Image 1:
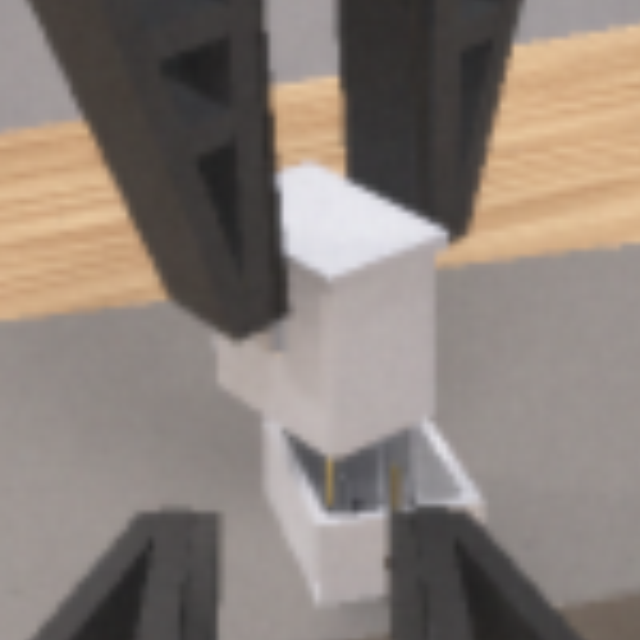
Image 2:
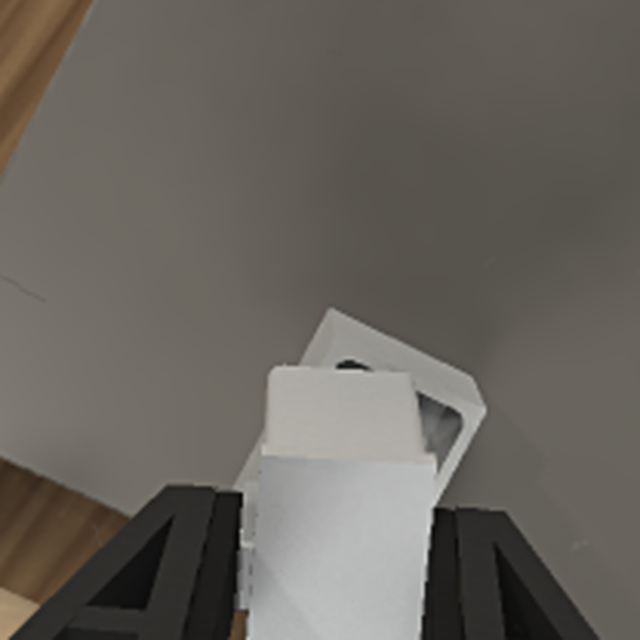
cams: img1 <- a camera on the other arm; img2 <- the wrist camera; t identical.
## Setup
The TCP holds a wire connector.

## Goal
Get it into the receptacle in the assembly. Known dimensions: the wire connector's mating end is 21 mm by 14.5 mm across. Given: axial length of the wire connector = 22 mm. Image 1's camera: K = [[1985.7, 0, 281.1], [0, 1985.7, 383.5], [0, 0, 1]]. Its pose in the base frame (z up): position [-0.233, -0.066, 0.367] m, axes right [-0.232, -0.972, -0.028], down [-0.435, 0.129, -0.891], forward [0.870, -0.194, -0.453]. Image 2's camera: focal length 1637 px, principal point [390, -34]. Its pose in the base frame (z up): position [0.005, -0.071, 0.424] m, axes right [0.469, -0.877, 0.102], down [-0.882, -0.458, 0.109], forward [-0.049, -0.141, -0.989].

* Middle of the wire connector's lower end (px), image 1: [324, 398]
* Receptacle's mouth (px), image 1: [369, 458]
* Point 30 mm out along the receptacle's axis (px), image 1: [366, 199]
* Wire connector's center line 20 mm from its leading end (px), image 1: [319, 231]
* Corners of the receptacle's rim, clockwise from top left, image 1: [278, 422], [407, 405], [467, 497], [326, 518]
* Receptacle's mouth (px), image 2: [356, 476]
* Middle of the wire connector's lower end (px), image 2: [334, 468]
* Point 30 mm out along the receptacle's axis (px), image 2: [385, 623]
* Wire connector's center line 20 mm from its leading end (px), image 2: [338, 573]
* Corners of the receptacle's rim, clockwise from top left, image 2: [341, 354], [469, 416], [371, 596], [243, 536]
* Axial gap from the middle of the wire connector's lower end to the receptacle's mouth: 6.9 mm
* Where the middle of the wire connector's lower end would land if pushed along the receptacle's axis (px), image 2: [330, 440]
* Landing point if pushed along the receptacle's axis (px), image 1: [325, 454]
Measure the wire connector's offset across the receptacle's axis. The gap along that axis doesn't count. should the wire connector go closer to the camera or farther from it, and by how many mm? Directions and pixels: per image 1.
closer to the camera, 1.0 mm
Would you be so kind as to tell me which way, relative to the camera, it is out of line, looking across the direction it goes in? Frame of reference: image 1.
Away from the camera
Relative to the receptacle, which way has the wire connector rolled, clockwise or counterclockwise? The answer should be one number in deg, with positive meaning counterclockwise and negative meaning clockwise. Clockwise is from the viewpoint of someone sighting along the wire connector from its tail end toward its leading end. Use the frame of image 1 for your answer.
24
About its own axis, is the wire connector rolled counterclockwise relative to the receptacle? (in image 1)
Yes
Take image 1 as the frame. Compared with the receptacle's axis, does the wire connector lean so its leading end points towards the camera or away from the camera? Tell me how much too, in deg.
Away, 4°
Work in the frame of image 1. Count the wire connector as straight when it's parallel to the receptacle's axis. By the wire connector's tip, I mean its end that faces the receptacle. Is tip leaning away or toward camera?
away
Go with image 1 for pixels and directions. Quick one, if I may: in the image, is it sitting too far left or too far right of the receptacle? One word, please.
left
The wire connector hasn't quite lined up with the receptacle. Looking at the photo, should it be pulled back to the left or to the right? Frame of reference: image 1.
It should be pulled back to the right.
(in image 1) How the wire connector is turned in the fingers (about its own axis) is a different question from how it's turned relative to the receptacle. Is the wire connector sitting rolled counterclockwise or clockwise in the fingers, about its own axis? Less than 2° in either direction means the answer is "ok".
ok
